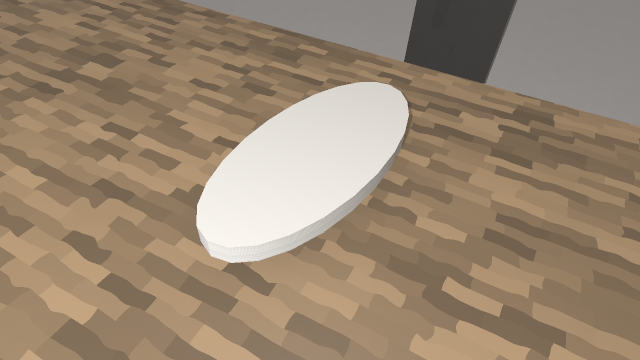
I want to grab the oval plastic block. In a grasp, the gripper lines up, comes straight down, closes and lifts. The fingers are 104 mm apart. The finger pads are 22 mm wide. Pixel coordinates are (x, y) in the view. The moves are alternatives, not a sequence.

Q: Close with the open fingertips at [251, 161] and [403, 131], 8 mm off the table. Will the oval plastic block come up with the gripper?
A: No.

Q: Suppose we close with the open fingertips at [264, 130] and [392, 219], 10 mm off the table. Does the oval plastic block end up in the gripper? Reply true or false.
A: false

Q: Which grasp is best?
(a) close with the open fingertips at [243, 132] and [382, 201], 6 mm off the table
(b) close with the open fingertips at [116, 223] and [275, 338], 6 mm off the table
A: (a)

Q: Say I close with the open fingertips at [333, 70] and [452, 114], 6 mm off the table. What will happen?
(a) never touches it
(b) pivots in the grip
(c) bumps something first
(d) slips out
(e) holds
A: d

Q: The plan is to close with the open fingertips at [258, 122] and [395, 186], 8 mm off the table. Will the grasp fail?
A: No

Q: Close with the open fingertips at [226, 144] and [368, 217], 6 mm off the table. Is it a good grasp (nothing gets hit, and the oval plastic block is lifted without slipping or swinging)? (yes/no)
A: yes

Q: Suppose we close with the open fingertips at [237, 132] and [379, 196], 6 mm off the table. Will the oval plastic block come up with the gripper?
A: Yes

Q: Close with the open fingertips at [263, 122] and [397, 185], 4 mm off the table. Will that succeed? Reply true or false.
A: true

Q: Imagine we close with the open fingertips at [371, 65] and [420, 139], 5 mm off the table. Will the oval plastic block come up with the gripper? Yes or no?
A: No

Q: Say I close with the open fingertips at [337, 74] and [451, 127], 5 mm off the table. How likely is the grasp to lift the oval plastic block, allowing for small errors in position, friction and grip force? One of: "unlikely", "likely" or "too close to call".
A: too close to call

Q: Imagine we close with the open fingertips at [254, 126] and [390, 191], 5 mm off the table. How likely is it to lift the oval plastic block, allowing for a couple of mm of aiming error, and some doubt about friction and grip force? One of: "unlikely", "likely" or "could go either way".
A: likely
